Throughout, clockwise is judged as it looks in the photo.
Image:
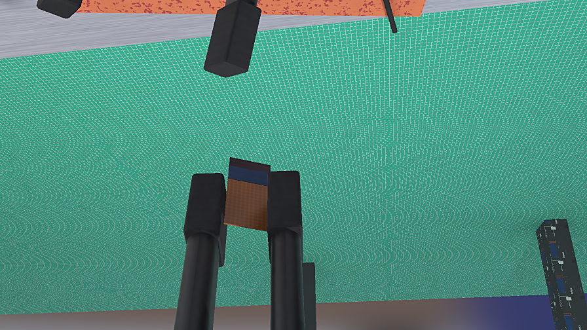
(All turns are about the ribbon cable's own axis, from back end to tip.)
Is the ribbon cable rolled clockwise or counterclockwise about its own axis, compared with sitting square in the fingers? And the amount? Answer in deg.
18° clockwise
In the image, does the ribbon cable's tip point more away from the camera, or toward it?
Away
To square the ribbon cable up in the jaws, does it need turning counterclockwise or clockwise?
Counterclockwise
